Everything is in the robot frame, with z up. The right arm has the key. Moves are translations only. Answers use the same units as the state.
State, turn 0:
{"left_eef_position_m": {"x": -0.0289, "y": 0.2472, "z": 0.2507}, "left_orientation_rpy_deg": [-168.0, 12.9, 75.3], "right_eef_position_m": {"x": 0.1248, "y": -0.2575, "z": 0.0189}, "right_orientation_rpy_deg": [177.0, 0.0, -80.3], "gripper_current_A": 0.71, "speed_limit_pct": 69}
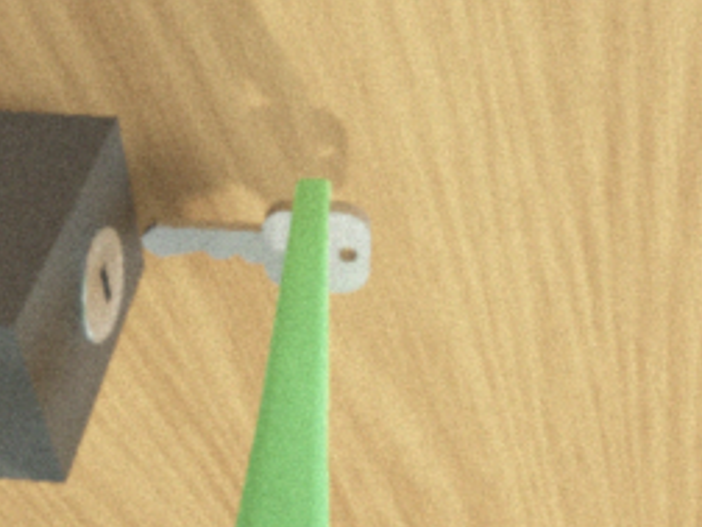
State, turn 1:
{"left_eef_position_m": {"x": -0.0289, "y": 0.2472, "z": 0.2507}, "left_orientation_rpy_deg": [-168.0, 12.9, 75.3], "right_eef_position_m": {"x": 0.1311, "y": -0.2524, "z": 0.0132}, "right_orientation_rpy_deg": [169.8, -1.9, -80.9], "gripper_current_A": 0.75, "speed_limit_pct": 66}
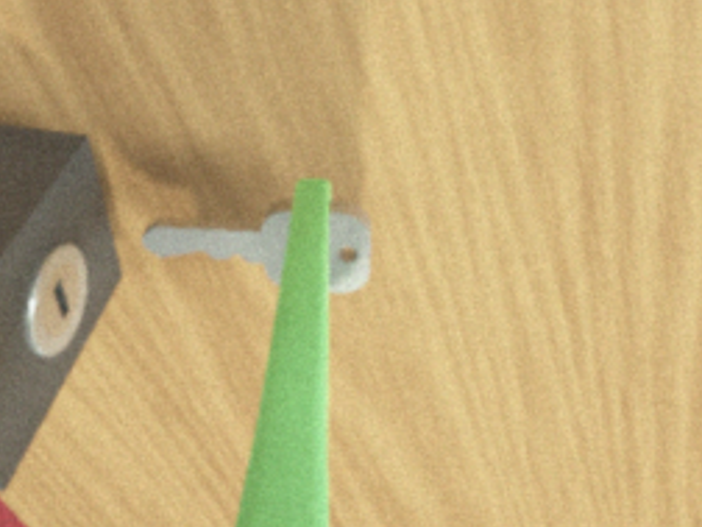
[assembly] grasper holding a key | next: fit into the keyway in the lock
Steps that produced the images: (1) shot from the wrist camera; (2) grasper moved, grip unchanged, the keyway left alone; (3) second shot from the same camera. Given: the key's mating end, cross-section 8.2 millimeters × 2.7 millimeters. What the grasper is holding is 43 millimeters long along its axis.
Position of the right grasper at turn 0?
{"x": 0.1248, "y": -0.2575, "z": 0.0189}

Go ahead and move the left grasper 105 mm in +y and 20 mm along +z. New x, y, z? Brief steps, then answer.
Now at {"x": -0.0289, "y": 0.2472, "z": 0.2507}
Move by {"x": 0.0000, "y": 0.1050, "z": 0.0200}
x: -0.0289 + 0.0000 = -0.0289
y: 0.2472 + 0.1050 = 0.3522
z: 0.2507 + 0.0200 = 0.2707
=> {"x": -0.0289, "y": 0.3522, "z": 0.2707}
